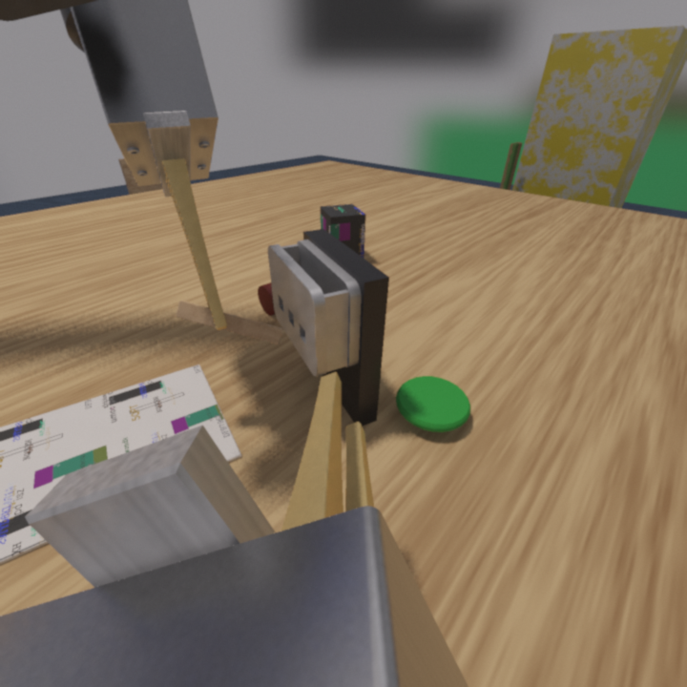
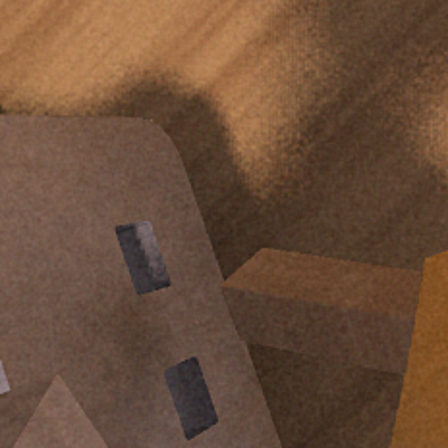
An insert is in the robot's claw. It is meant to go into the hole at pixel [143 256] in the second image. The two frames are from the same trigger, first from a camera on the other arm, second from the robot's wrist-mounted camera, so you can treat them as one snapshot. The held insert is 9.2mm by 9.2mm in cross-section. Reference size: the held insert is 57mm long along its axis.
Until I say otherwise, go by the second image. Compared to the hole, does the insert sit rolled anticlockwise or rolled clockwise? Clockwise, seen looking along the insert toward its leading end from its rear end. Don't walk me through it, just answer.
Anticlockwise

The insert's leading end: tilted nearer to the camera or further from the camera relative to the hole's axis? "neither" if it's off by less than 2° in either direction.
Further

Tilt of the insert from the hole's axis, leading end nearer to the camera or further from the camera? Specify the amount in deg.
Further, 23°

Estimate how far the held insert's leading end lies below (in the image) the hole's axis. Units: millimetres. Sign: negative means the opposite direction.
9.5

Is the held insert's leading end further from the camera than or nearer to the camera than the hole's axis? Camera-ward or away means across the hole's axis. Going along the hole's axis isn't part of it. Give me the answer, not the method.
Further

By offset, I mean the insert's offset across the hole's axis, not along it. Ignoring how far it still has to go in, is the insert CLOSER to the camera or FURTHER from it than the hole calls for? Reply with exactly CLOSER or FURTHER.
FURTHER

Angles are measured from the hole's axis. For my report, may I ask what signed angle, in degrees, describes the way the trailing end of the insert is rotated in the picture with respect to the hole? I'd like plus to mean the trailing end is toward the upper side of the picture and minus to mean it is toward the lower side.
-22°
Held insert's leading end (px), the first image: (280, 336)
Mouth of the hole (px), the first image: (302, 333)
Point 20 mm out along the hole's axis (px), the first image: (268, 342)
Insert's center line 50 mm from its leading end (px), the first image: (193, 312)
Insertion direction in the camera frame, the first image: [0.90, -0.25, 0.36]
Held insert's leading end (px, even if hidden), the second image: (249, 293)
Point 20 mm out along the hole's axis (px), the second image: (277, 206)
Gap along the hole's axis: 10.4 mm
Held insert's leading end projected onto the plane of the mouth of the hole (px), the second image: (182, 317)
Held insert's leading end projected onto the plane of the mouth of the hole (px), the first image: (297, 332)

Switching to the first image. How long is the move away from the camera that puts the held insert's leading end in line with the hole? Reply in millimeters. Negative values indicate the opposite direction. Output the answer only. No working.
-10.3

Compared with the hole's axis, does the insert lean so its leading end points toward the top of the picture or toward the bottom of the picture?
Down

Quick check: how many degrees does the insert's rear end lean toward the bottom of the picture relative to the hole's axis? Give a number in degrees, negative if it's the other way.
-30
